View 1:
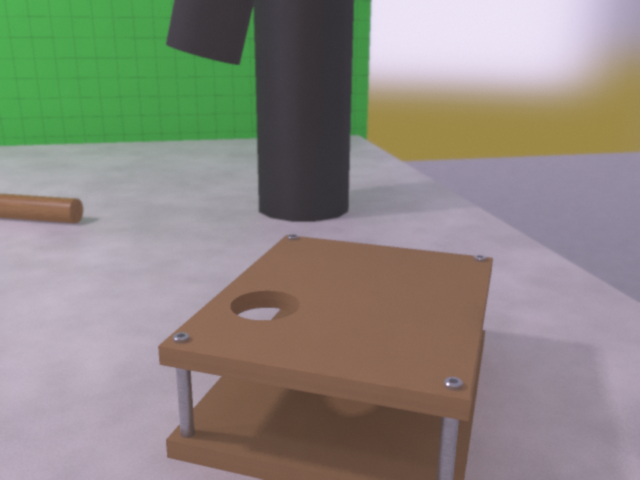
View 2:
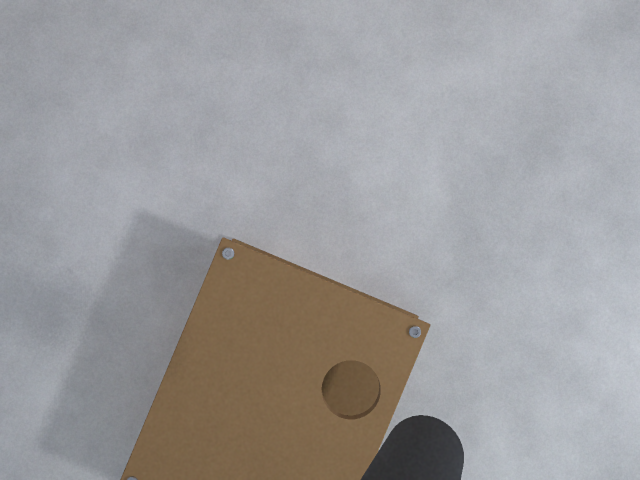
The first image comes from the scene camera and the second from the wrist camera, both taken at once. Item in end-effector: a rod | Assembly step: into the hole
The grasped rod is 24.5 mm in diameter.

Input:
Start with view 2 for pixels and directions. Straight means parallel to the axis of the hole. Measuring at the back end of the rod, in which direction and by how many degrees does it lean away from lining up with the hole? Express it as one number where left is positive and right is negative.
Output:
+15°
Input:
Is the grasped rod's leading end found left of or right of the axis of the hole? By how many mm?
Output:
right, 18.6 mm
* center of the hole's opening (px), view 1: (265, 304)
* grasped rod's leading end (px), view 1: (203, 54)
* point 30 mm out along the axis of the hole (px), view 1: (263, 228)
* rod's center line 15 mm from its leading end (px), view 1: (213, 7)
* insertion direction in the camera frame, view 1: [-0.01, 0.95, 0.33]
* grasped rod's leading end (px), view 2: (424, 454)
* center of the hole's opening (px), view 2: (351, 389)
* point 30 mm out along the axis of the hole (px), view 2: (354, 405)
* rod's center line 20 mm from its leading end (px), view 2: (416, 474)
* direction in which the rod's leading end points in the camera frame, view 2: [0.26, 0.02, 0.97]
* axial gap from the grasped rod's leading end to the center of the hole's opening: 90.0 mm
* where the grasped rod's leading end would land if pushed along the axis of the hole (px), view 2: (393, 393)
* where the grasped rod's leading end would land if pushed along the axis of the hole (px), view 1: (215, 304)
